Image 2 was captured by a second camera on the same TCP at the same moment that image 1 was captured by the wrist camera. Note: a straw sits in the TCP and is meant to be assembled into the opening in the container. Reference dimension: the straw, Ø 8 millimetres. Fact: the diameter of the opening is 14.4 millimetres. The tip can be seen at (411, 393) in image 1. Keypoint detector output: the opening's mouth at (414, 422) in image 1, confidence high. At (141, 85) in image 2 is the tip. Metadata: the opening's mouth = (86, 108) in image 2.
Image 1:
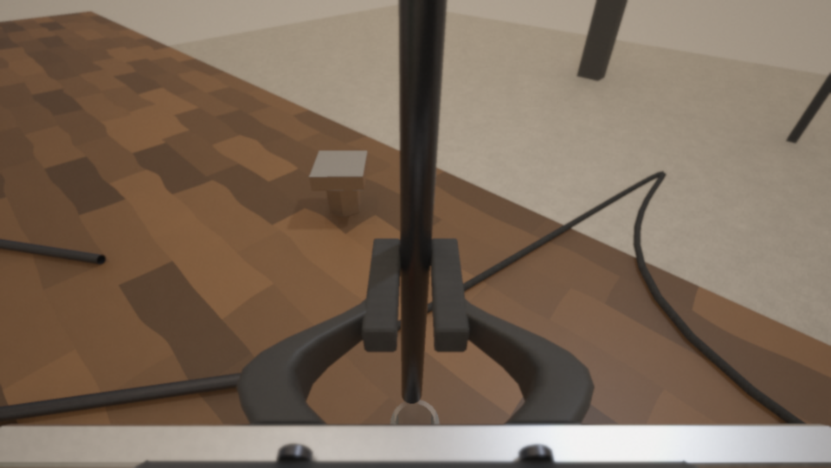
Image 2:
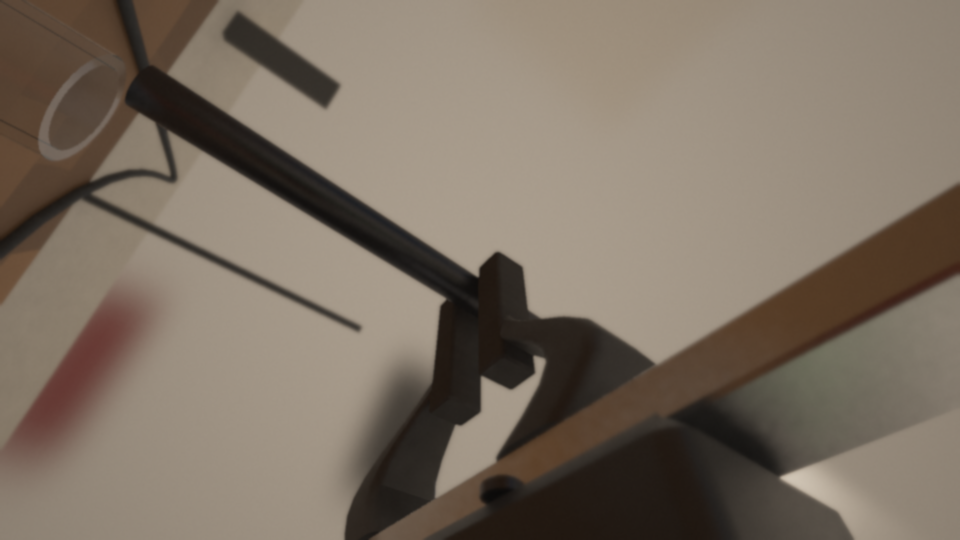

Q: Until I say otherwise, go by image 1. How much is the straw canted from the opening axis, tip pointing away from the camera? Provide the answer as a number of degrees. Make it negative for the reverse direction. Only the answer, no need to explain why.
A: 1

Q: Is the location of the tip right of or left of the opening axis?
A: left

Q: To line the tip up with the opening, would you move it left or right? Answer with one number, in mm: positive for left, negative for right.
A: -1.1

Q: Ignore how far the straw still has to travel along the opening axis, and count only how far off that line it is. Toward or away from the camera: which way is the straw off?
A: Away from the camera

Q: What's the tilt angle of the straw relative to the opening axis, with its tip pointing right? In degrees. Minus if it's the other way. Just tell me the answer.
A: -1
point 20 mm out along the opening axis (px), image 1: (414, 395)
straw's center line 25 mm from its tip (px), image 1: (412, 357)
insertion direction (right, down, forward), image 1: [0.00, 0.77, 0.63]
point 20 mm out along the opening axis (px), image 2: (224, 185)
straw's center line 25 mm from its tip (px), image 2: (284, 176)
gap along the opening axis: 1.5 mm
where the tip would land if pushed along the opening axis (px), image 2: (131, 79)
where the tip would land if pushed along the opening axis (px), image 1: (411, 395)
